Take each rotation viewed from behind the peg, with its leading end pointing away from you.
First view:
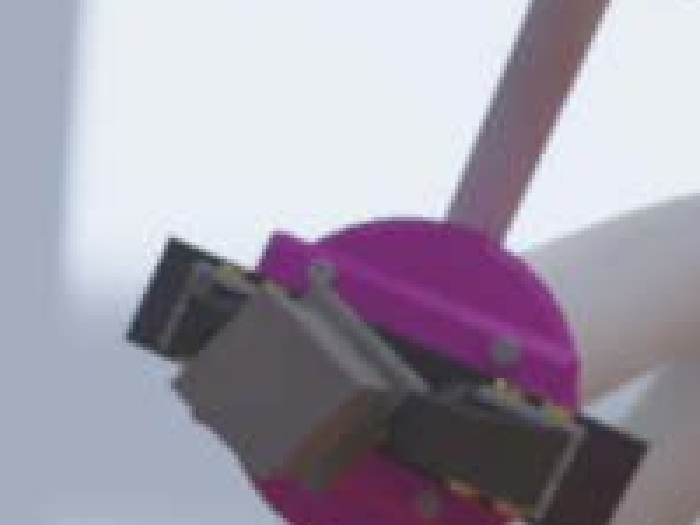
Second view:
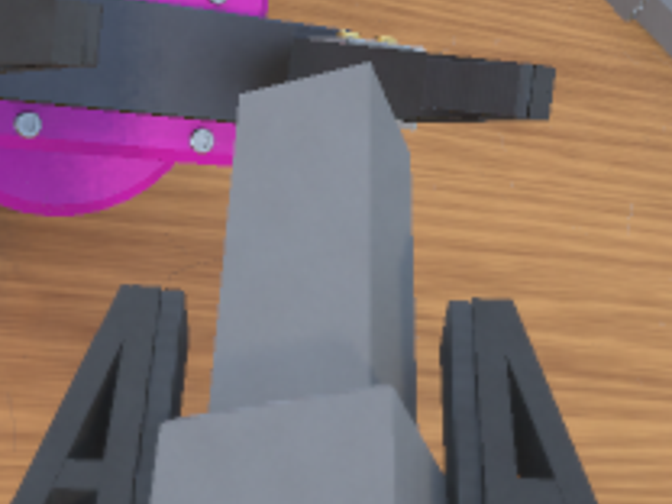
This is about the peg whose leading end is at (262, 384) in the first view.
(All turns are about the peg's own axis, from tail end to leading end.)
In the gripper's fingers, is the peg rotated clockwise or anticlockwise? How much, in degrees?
anticlockwise, 21°

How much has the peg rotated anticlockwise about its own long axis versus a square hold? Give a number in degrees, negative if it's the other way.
21

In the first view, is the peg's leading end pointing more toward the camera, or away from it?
toward
